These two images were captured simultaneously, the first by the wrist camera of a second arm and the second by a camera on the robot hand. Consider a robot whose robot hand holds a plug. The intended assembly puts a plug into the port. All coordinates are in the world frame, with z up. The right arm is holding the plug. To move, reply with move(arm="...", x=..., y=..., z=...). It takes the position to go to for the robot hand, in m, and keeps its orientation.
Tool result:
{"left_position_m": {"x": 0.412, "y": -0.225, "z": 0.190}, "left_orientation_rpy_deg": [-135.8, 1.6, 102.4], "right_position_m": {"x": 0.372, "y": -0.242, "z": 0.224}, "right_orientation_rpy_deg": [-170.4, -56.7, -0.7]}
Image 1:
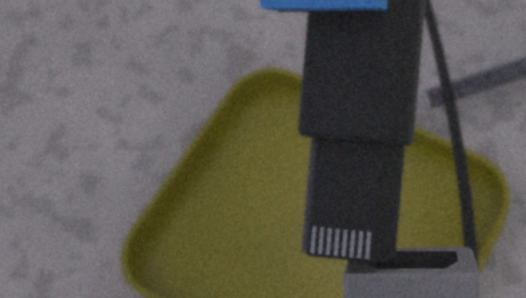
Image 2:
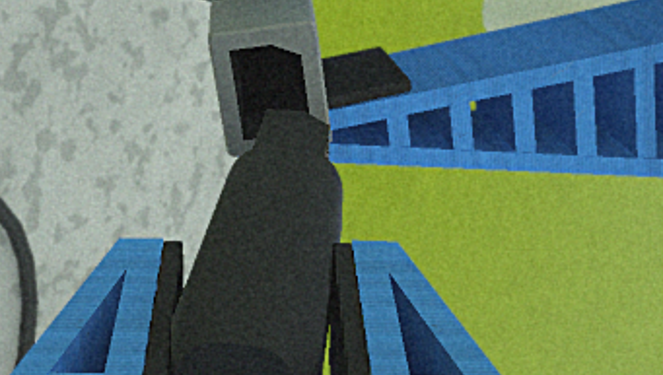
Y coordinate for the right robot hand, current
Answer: -0.242 m
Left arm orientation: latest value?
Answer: [-135.8, 1.6, 102.4]
